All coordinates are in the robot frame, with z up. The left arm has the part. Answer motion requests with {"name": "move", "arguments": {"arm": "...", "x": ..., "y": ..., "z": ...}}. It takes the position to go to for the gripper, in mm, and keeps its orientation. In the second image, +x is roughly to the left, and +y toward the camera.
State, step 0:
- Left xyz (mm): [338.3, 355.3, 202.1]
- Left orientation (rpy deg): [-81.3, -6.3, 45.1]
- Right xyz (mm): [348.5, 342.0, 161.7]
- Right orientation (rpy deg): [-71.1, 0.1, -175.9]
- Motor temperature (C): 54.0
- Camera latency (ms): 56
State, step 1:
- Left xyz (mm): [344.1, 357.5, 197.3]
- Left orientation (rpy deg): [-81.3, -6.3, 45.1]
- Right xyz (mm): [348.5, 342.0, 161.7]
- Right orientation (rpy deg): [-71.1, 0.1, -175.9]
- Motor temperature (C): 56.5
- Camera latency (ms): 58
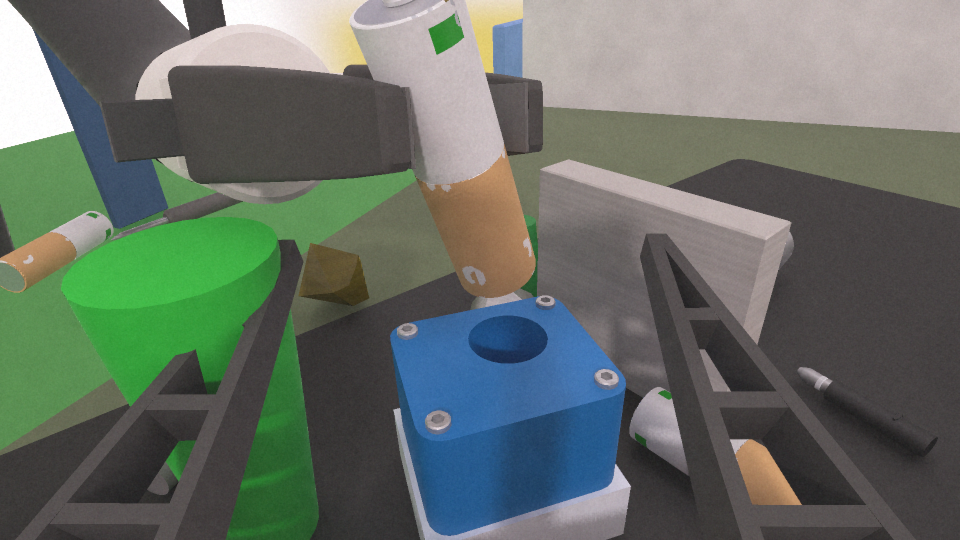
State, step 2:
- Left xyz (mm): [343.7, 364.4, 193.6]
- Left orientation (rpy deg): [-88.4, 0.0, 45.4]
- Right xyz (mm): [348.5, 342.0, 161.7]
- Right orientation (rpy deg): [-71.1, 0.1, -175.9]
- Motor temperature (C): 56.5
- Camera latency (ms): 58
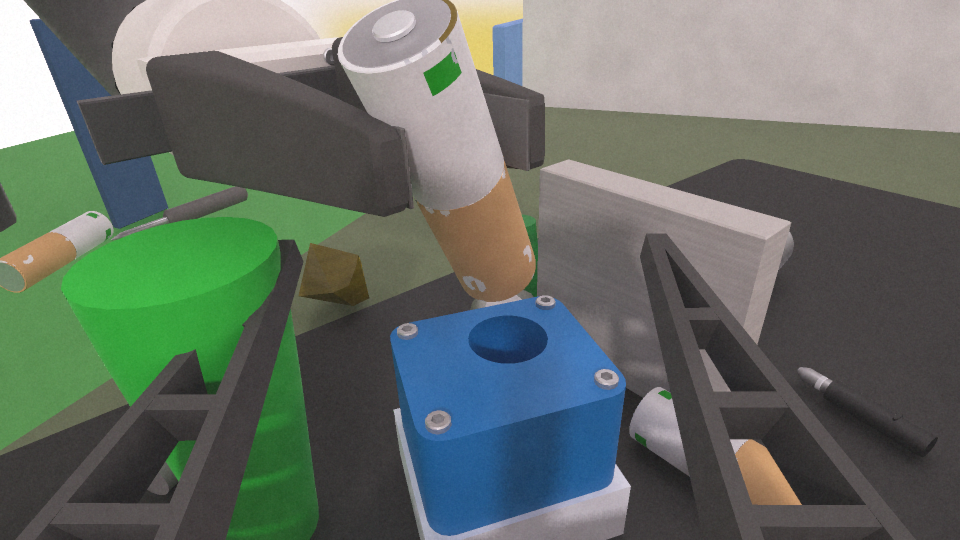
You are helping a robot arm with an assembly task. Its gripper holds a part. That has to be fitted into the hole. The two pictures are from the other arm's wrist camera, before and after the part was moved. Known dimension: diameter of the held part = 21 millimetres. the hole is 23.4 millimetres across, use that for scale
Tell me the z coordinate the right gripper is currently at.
161.7

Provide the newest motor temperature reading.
56.5 C

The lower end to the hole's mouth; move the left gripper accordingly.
{"name": "move", "arguments": {"arm": "left", "x": 341.2, "y": 361.7, "z": 168.8}}
